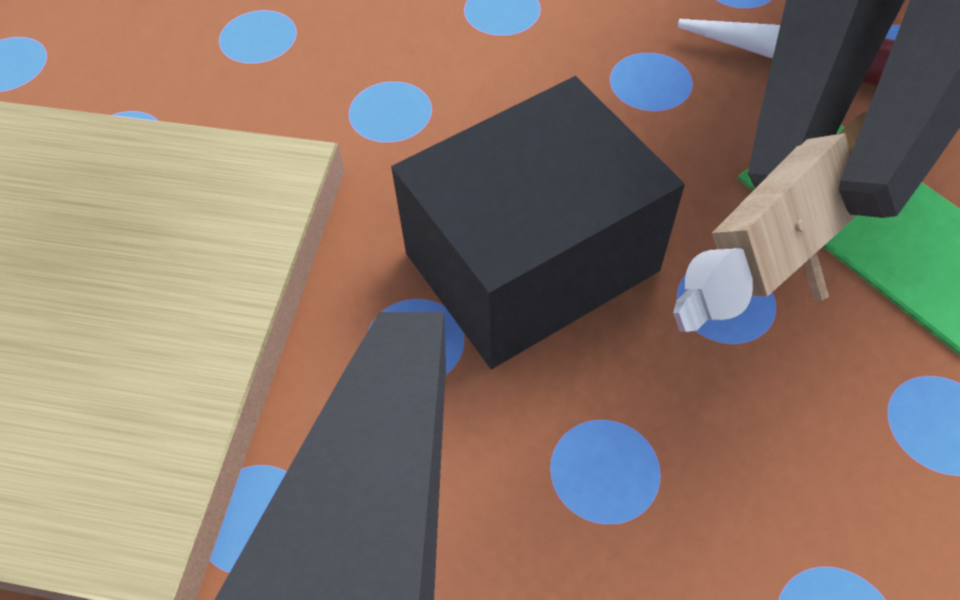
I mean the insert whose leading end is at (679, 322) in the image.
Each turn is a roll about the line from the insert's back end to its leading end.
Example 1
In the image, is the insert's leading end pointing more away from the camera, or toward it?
Toward
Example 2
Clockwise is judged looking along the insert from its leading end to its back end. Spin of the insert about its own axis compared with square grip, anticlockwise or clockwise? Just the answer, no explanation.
Anticlockwise
